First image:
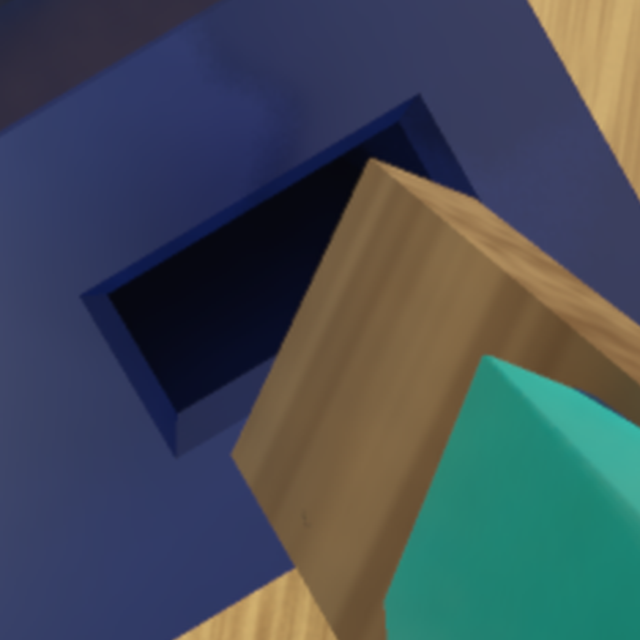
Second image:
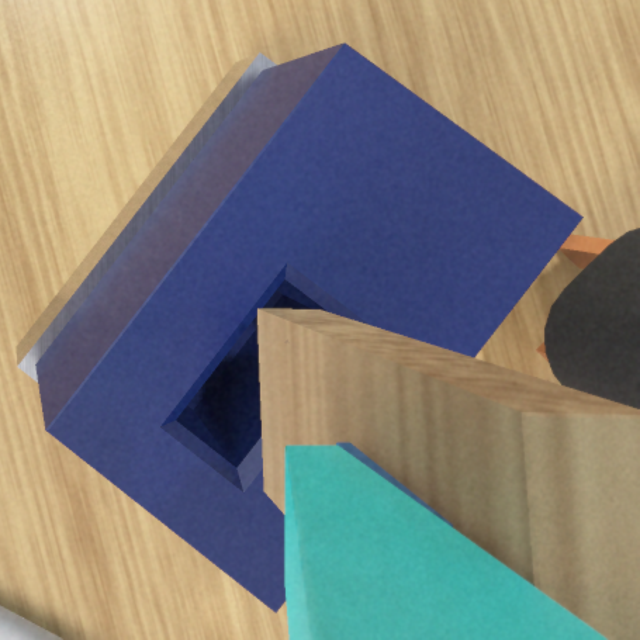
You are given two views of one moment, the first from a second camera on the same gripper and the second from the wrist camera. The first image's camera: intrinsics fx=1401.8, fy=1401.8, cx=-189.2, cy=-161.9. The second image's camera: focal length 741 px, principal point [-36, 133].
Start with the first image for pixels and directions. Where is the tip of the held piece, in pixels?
[350, 326]

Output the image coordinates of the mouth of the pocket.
[297, 276]

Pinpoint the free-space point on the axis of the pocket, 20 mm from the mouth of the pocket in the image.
[413, 386]

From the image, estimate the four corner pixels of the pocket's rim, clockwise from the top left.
[112, 303], [409, 126], [479, 249], [184, 425]

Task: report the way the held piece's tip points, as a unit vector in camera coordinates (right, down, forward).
[-0.03, -0.13, 0.99]

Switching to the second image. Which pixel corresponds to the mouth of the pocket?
[265, 377]

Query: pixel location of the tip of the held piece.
[291, 399]

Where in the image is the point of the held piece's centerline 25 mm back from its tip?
[378, 457]

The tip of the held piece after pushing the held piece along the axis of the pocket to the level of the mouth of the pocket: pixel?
[265, 377]

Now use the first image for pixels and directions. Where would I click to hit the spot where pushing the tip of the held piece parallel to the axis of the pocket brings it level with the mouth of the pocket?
[297, 276]

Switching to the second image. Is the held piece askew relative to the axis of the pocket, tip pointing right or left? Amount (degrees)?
1.4° right

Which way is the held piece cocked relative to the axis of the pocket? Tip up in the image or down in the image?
down

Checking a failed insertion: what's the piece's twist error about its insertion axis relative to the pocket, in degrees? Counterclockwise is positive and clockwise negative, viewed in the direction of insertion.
37.6°

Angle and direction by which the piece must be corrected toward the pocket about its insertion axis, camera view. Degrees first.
37.6° clockwise

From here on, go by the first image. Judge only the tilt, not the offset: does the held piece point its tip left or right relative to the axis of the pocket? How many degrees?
0.4° right
